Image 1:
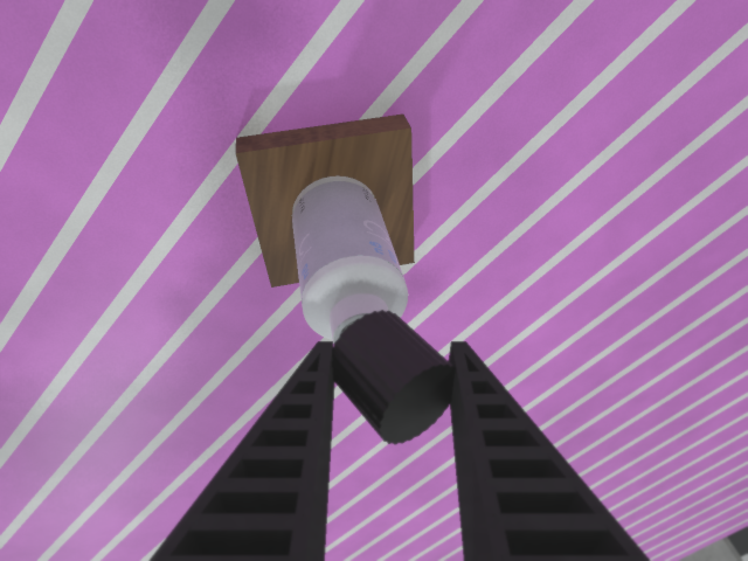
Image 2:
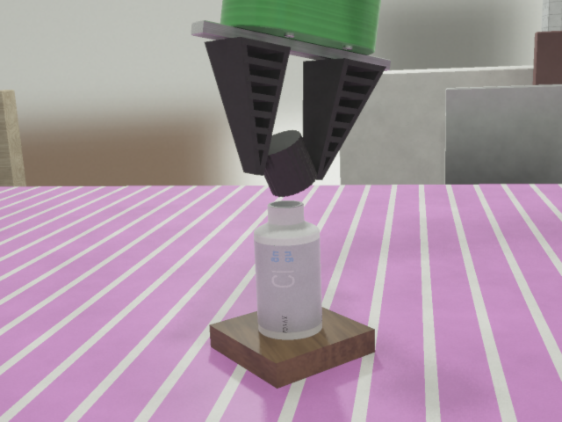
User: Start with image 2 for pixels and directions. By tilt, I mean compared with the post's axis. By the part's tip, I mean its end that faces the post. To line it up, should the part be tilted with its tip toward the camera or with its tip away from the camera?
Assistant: Tilt it 15.6° with its tip toward the camera.
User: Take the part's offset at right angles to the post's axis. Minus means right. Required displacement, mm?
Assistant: 5 mm
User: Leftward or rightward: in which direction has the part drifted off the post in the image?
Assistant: Rightward
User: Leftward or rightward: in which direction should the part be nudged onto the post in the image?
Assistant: Leftward
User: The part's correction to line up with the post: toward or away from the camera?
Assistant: Away
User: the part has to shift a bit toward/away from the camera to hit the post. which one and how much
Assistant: away, 6 mm
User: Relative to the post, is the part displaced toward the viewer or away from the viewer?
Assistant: Toward the viewer
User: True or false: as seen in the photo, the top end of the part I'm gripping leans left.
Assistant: True
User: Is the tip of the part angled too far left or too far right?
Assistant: Too far right
